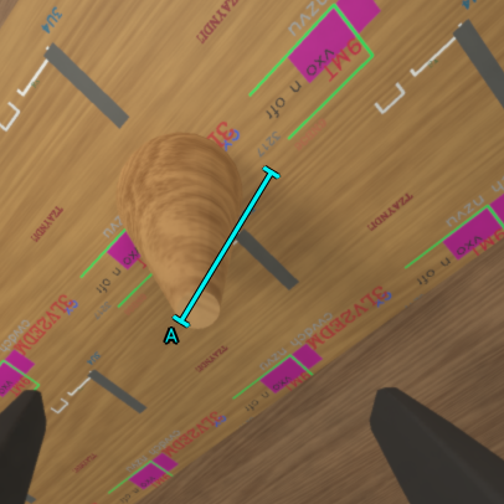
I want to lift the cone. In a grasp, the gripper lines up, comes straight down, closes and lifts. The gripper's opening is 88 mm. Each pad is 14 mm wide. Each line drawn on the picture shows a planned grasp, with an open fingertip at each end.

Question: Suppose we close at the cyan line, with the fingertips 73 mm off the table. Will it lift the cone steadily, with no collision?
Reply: No
